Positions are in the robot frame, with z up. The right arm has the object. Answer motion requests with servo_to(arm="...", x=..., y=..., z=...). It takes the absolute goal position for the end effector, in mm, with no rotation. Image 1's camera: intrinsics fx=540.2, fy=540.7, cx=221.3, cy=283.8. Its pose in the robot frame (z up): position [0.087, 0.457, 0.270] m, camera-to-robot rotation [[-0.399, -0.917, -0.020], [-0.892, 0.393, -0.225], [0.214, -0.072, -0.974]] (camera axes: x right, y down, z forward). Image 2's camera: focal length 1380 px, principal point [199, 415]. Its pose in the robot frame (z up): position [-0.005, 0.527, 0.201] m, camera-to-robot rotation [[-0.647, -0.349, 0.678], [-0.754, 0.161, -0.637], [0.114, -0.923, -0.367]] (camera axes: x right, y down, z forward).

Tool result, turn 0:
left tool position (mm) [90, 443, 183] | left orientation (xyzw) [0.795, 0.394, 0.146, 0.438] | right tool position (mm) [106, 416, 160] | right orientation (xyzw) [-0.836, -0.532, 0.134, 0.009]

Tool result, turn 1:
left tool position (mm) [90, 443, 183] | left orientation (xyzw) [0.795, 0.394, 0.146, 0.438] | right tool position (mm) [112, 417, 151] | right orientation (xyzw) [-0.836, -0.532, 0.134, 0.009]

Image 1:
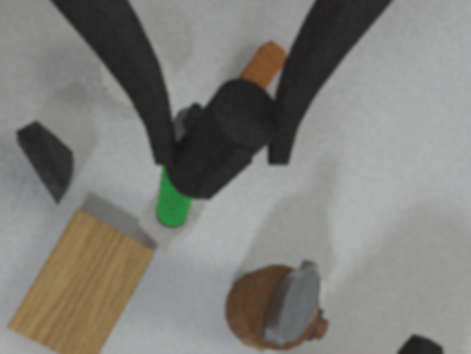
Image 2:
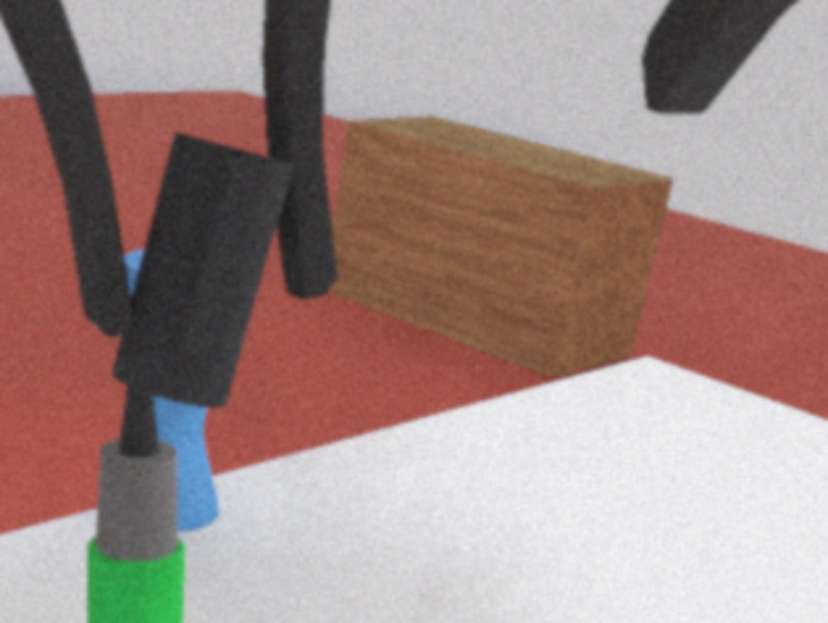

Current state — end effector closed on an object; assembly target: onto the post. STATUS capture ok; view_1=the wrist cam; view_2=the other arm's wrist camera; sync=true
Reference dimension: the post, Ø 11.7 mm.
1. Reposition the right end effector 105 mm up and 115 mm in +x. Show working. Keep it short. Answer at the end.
Now at [112, 417, 151]
Move by [115, 0, 105]
x: 112 + 115 = 227
y: 417 + 0 = 417
z: 151 + 105 = 256
So: servo_to(arm="right", x=227, y=417, z=256)
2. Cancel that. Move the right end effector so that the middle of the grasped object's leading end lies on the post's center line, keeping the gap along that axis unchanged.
servo_to(arm="right", x=129, y=408, z=150)
